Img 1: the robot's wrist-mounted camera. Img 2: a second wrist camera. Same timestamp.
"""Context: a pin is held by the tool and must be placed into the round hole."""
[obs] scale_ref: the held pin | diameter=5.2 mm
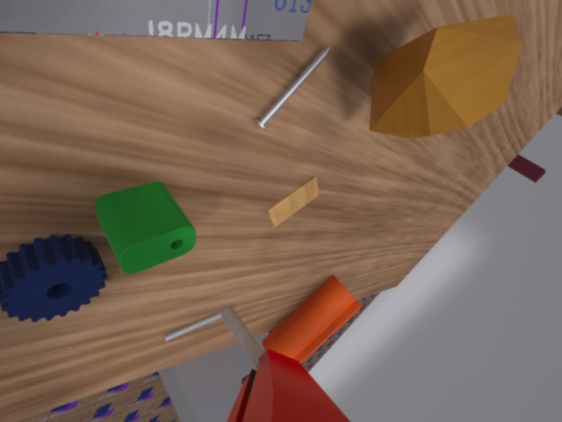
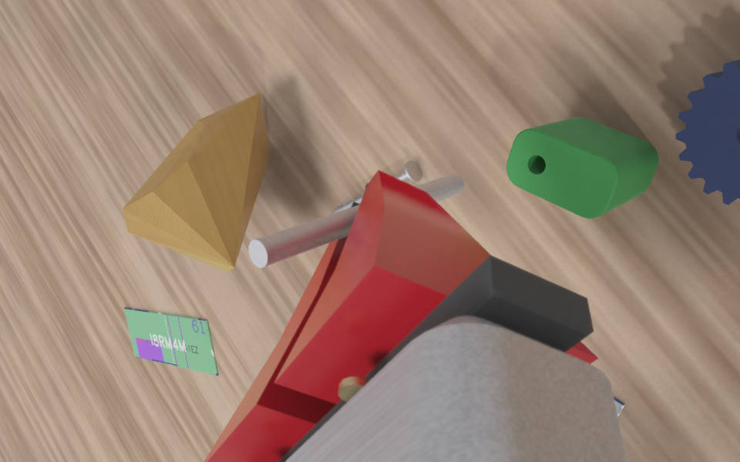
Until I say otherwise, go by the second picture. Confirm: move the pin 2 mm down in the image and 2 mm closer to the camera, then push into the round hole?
No. Tilt the pin's back end 2° closer to the camera, pivoting on its tip. Then make that move, and push it straight in.
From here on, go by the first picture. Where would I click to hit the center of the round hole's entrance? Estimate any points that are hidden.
[176, 244]
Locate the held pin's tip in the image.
[227, 311]
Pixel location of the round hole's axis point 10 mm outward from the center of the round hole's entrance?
[187, 261]
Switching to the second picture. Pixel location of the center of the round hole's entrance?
[536, 164]
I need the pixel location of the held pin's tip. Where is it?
[455, 184]
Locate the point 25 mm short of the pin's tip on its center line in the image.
[389, 207]
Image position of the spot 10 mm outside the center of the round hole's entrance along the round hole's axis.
[519, 170]
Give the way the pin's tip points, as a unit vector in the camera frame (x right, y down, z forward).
[0.66, -0.25, 0.71]
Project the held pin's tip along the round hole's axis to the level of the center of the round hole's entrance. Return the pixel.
[529, 160]
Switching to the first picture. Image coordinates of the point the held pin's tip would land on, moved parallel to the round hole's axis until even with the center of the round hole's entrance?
[182, 242]
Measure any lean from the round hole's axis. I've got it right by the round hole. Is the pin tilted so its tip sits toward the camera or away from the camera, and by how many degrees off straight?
Tip away from the camera, 2°
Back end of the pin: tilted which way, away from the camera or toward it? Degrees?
Toward the camera, 2°
